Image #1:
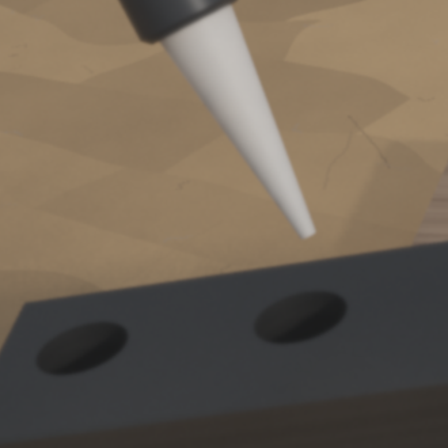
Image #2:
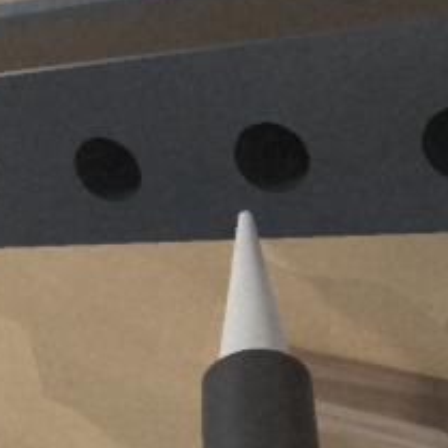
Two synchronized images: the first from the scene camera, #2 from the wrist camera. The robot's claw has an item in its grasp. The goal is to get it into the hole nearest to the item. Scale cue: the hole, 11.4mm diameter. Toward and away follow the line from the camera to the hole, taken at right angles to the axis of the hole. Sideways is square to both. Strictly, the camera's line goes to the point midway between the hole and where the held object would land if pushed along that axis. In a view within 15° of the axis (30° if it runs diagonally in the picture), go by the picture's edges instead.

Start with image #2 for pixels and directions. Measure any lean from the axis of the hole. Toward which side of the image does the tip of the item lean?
Left

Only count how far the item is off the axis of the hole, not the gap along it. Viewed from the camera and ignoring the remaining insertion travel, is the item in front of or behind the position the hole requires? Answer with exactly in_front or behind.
behind

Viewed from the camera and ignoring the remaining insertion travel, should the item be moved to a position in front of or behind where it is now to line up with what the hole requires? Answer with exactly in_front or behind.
in_front
